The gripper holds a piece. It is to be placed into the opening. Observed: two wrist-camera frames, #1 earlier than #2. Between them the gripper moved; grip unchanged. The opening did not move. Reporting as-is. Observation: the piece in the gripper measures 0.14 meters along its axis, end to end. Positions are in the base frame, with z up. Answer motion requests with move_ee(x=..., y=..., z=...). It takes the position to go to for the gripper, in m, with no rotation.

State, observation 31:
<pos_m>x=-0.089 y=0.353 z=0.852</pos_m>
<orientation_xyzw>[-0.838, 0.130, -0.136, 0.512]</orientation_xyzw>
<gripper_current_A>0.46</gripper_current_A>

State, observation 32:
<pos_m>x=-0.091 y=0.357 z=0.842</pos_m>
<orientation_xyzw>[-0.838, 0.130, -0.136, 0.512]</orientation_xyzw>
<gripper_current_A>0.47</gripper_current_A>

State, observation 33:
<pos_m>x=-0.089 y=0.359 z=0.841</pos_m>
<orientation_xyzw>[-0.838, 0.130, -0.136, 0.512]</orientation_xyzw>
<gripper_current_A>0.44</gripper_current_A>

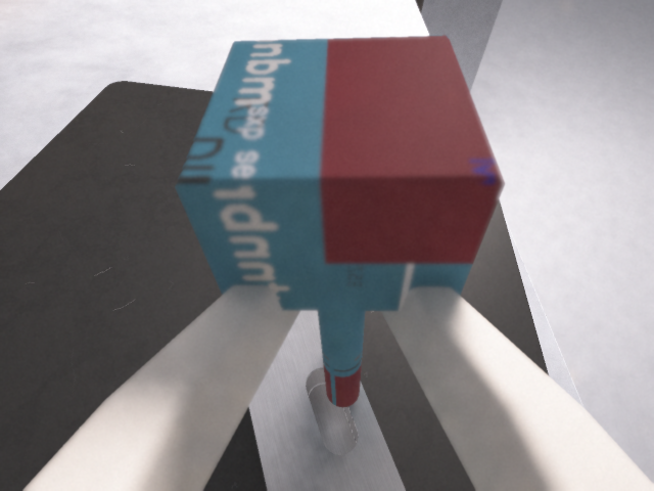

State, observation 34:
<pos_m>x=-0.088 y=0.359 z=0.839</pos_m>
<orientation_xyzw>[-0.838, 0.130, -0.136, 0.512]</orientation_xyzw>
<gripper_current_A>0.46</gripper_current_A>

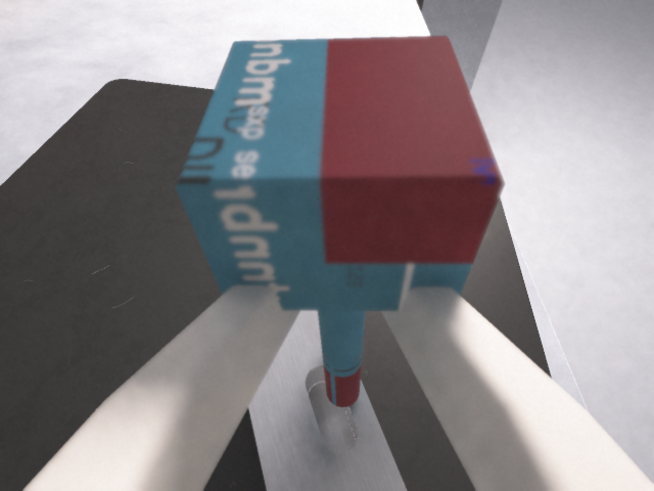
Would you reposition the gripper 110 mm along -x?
move_ee(x=-0.198, y=0.359, z=0.839)
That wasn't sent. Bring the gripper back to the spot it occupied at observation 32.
move_ee(x=-0.091, y=0.357, z=0.842)
